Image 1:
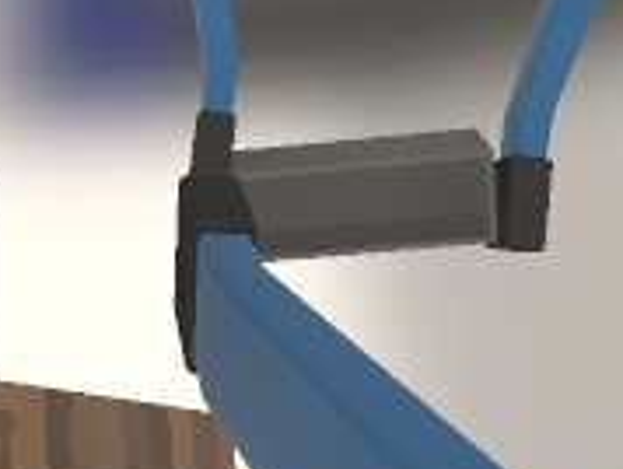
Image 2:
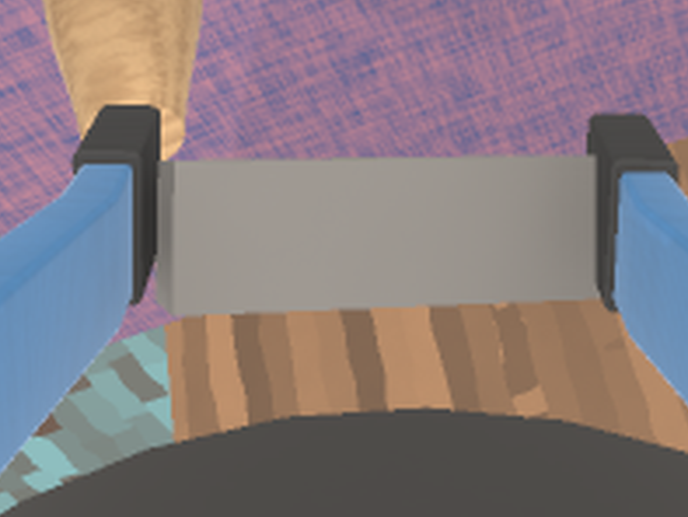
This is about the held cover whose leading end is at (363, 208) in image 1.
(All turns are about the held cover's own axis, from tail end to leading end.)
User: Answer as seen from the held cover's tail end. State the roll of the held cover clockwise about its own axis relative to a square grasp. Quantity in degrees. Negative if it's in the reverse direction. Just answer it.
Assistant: 14

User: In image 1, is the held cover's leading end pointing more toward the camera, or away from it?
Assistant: toward

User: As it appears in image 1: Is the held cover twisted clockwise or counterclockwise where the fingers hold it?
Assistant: counterclockwise
